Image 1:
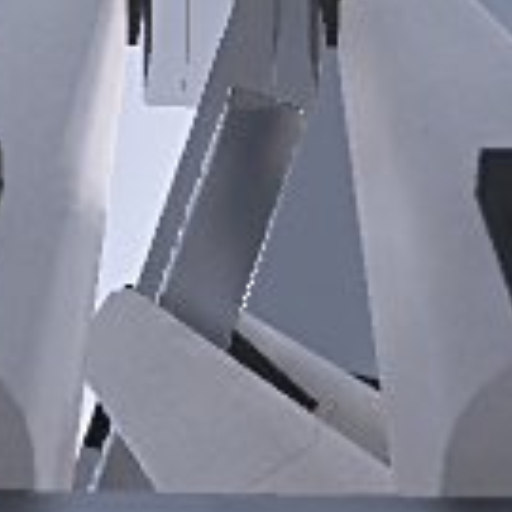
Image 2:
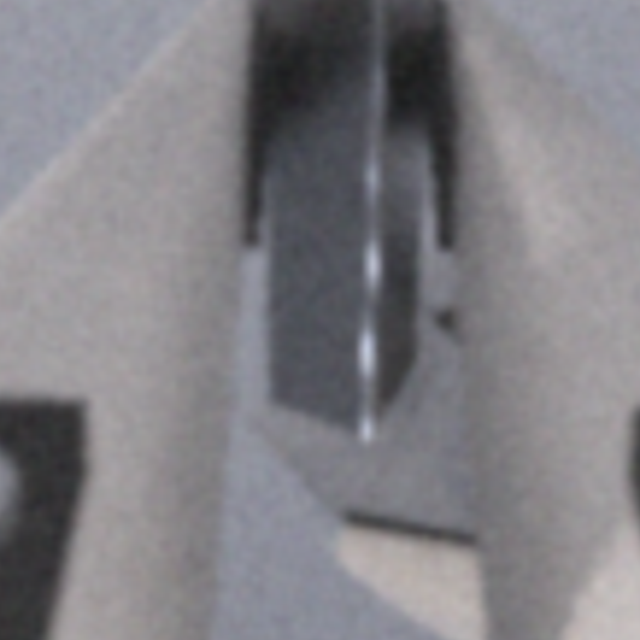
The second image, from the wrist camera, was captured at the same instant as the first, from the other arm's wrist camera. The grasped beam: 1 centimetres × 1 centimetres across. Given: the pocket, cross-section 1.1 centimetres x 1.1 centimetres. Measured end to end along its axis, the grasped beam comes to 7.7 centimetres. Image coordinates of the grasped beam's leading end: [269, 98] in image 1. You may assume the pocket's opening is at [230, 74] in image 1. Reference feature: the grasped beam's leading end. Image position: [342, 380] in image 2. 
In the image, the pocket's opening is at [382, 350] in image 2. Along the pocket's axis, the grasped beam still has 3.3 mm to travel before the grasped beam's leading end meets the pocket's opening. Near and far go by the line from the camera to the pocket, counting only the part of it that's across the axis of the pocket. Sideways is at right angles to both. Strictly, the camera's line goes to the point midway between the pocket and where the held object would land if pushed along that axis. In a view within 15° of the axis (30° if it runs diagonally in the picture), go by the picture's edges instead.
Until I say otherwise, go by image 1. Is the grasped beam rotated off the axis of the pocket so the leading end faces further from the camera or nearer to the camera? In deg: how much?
Further, 20.8 degrees

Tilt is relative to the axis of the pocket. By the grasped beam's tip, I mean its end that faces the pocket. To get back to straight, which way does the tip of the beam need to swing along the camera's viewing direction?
Toward the camera

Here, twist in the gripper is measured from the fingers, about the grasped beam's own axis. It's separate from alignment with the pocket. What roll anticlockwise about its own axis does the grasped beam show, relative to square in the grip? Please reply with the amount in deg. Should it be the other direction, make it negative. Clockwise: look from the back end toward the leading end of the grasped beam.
-25.4

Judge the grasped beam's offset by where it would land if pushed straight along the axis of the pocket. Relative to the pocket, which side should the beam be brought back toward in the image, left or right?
Left
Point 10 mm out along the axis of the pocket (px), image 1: [229, 148]
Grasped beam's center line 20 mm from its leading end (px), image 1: [215, 252]
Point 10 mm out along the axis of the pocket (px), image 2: [333, 291]
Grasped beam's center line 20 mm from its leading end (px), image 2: [345, 217]
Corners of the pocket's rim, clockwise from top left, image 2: [357, 288], [457, 307], [408, 416], [307, 392]
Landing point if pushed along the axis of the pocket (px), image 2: [358, 398]
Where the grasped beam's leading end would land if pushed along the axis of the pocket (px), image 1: [270, 74]
